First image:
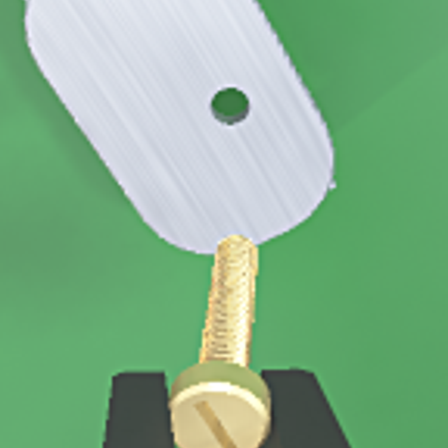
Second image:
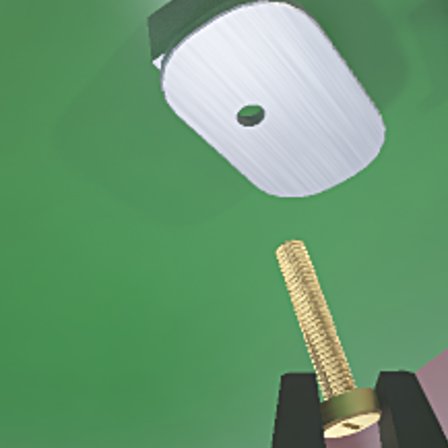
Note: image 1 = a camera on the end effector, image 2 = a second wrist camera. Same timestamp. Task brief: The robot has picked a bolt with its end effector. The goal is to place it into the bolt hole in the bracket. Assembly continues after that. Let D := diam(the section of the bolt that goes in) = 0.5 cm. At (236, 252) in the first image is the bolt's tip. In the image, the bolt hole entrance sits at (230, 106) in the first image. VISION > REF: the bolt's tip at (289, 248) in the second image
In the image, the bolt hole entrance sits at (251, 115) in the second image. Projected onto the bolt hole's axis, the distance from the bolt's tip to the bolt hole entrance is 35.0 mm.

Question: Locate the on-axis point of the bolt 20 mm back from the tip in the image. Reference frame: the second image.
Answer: (328, 359)
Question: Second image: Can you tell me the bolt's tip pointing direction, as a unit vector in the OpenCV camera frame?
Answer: [-0.24, -0.81, 0.53]
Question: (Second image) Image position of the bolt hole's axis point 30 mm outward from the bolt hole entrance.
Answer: (282, 233)
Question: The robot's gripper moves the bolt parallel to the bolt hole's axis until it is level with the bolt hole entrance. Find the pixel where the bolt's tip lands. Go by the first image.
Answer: (228, 123)
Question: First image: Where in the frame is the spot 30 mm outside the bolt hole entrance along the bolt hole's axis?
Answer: (237, 209)
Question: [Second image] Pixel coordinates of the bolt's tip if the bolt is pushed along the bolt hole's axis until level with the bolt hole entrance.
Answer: (251, 105)
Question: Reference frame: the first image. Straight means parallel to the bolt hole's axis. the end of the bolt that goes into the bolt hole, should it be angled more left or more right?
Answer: left
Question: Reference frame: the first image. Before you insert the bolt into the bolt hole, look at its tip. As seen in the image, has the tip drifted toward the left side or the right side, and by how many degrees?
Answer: The right side, 5 degrees
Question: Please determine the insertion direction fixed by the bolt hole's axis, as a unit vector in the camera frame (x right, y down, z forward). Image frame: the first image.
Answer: [0.16, -0.49, 0.85]
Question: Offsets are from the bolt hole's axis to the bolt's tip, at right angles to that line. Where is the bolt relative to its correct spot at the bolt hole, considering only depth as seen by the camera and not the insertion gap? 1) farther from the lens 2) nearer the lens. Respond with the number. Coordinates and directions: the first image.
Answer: 1
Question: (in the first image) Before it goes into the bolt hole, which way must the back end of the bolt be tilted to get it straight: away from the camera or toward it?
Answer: The back end must be tilted 3° away from the camera.
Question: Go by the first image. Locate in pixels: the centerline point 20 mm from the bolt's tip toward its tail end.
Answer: (225, 356)
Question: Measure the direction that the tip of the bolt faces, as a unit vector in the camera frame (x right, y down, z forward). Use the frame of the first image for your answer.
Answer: [0.24, -0.46, 0.86]
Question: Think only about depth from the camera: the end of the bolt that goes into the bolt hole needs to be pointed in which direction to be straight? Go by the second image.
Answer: Away from the camera
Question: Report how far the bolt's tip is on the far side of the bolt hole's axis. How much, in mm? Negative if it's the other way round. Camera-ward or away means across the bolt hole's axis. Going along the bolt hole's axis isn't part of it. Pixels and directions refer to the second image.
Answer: -3
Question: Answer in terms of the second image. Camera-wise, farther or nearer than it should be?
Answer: Nearer
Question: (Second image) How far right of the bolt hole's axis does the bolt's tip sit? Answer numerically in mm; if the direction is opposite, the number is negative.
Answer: +1
